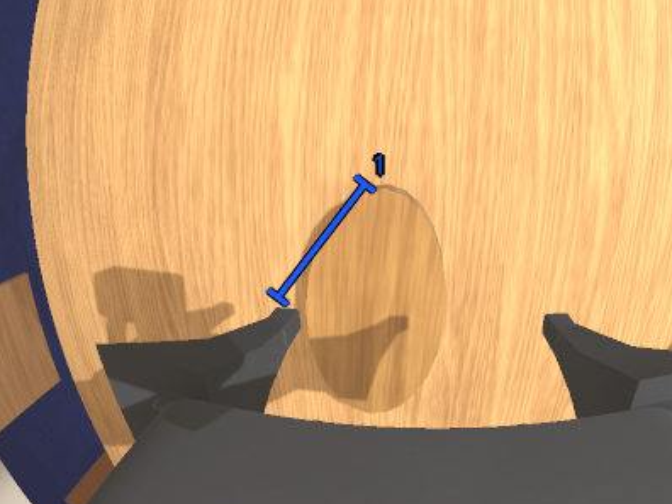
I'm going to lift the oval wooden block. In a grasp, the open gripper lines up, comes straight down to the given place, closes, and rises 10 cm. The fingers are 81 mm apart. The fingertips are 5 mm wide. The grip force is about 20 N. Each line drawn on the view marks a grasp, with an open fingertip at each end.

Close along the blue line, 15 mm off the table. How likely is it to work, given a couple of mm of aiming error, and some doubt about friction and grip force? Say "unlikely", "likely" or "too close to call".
unlikely
